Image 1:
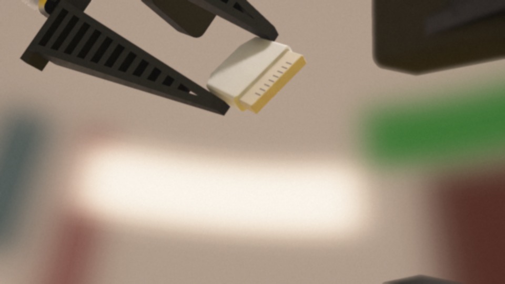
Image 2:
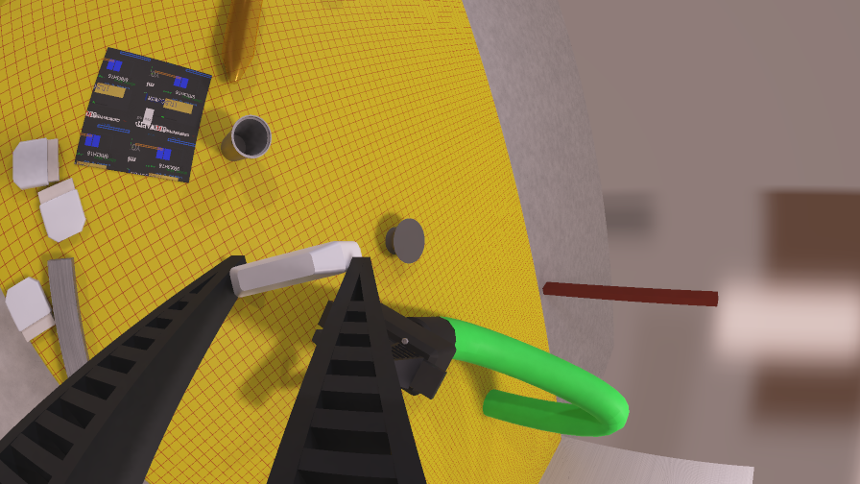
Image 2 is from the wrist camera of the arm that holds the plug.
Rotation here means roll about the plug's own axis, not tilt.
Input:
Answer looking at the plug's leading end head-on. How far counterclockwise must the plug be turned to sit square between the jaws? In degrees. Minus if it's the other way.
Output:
14
